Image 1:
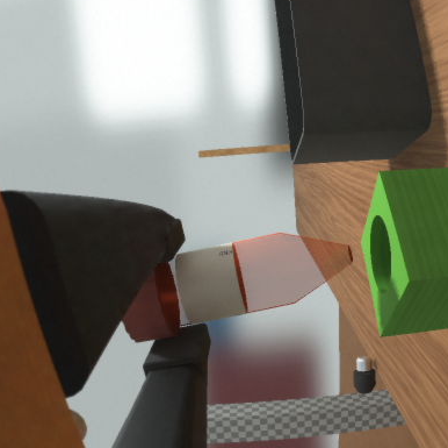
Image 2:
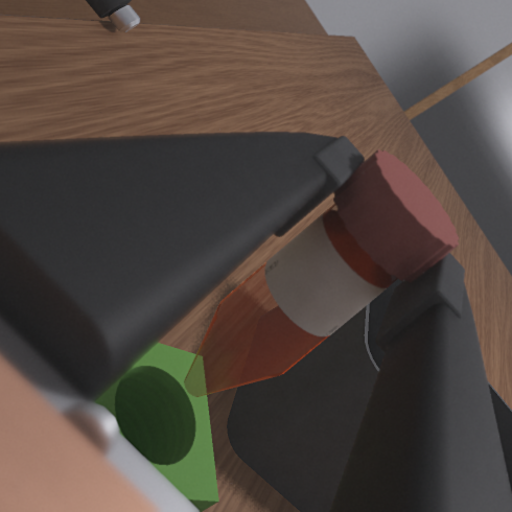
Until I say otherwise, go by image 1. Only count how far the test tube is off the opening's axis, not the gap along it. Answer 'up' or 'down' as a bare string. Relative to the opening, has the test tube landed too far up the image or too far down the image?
up
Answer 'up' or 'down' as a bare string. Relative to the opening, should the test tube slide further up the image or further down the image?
down
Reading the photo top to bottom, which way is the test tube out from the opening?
Toward the top
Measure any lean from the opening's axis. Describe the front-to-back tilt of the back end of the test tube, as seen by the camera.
Leaning away from the camera
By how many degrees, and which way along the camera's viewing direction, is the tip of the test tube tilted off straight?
2° toward the camera
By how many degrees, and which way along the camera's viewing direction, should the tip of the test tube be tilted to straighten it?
2° away from the camera
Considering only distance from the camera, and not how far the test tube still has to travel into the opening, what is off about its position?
It is too far from the camera
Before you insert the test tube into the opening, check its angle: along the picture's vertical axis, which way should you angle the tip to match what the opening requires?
Down
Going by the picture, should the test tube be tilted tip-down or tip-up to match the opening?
tip-down
